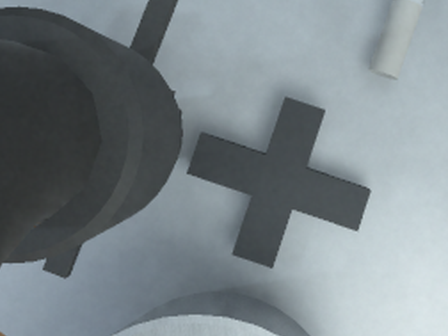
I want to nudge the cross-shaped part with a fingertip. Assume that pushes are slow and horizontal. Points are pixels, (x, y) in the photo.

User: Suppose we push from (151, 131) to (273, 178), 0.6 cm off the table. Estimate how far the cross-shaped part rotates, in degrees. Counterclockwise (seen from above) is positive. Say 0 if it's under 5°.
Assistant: 0
